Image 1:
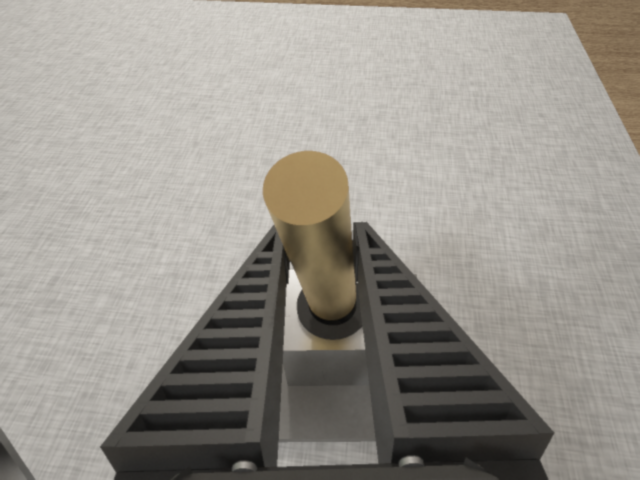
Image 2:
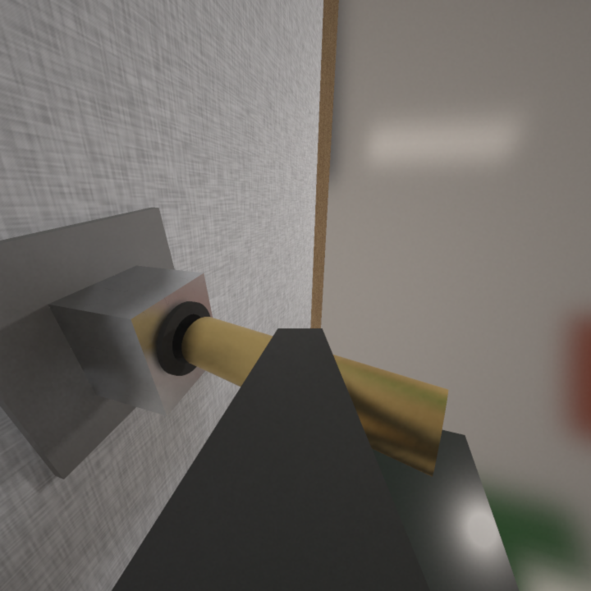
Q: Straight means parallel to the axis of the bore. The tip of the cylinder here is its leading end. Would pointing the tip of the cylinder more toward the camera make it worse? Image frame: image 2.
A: No
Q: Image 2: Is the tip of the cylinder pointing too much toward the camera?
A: No
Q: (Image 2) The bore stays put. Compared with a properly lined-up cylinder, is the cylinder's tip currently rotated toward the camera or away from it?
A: The tip is rotated 14° away from the camera.
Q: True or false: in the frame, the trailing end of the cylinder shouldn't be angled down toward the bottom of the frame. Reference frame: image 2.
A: True
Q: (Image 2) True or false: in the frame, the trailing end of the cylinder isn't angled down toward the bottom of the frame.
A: False
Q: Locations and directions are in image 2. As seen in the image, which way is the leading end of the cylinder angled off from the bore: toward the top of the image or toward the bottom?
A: top
